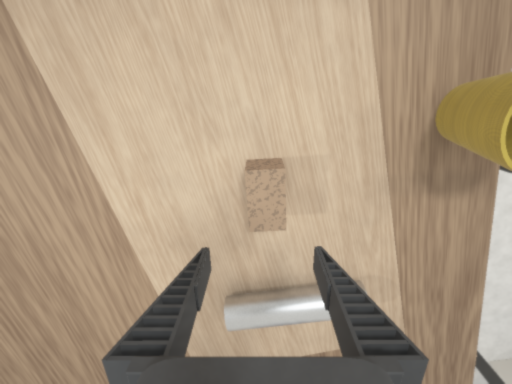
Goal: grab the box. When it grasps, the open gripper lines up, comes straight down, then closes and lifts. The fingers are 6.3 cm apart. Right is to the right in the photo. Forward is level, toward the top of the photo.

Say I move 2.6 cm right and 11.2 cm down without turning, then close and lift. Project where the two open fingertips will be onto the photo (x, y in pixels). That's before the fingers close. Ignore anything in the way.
[255, 193] and [317, 192]

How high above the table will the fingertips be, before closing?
1.5 cm

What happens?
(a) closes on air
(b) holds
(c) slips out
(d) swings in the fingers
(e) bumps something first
e

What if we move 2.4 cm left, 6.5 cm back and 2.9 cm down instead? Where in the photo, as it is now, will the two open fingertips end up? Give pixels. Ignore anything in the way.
[193, 303] and [270, 303]

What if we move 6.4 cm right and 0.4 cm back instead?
[314, 264] and [418, 263]

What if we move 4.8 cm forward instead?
[205, 184] and [320, 182]

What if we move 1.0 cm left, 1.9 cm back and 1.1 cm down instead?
[200, 272] and [293, 271]

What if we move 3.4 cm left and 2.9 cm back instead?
[162, 295] and [258, 294]

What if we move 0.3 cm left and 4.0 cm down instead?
[216, 226] and [299, 225]

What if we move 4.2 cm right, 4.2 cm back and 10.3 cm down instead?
[270, 233] and [331, 233]

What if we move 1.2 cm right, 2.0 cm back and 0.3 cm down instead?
[231, 282] and [328, 281]
